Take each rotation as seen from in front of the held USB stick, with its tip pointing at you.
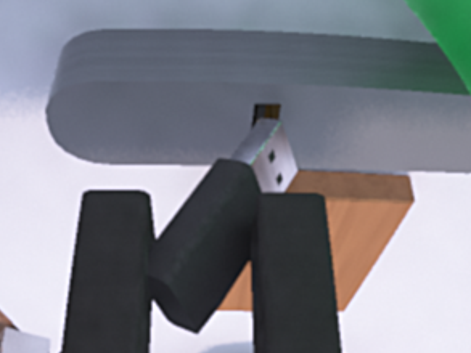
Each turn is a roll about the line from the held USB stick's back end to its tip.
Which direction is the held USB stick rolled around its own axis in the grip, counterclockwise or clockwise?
clockwise
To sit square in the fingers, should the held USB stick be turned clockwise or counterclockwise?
counterclockwise
